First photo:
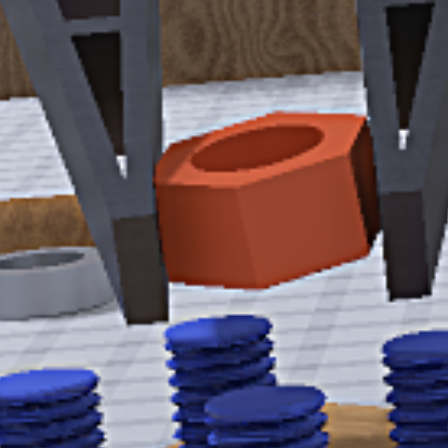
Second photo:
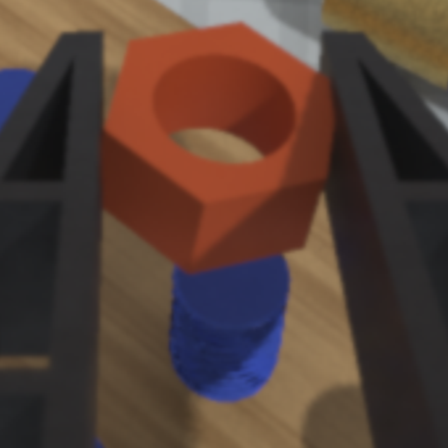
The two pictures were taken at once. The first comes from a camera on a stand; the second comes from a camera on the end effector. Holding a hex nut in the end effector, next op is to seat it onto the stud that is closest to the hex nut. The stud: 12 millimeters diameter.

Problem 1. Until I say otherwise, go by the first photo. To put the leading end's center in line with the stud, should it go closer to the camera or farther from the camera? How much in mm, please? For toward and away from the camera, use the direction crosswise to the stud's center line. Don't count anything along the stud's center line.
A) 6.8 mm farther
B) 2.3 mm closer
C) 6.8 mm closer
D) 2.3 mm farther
D

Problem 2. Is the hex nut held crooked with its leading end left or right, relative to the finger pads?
right

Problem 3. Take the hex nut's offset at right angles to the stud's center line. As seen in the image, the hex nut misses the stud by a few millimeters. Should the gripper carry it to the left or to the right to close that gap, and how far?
To the left, 2.9 mm

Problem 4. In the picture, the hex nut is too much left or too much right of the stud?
Too much right

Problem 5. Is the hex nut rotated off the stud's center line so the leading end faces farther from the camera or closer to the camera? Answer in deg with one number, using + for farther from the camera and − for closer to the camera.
9

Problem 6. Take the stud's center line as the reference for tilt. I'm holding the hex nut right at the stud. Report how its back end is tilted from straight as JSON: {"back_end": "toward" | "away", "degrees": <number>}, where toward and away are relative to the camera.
{"back_end": "toward", "degrees": 9}

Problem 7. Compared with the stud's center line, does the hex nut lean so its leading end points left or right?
right

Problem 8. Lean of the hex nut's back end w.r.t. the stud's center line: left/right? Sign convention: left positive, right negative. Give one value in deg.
6
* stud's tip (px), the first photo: (264, 397)
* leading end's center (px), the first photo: (280, 250)
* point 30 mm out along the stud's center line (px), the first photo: (232, 84)
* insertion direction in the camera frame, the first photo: [0.09, 0.97, 0.24]
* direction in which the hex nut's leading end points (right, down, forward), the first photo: [0.18, 0.90, 0.39]
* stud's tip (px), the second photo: (232, 274)
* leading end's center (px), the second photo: (207, 180)
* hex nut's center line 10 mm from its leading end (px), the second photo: (224, 108)
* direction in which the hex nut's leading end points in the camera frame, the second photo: [-0.11, 0.71, 0.70]
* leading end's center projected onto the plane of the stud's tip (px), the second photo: (201, 254)
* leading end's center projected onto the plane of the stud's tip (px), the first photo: (295, 399)

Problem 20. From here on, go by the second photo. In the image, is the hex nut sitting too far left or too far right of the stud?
Left
